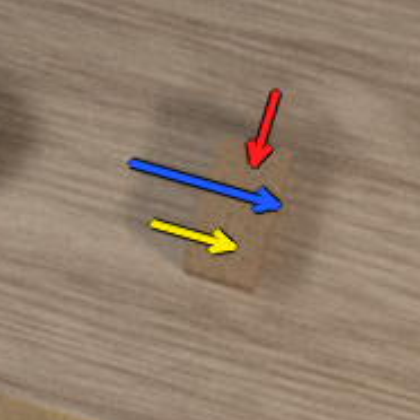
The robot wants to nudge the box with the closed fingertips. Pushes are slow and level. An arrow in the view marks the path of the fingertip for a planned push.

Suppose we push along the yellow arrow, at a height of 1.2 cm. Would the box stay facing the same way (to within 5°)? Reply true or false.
false
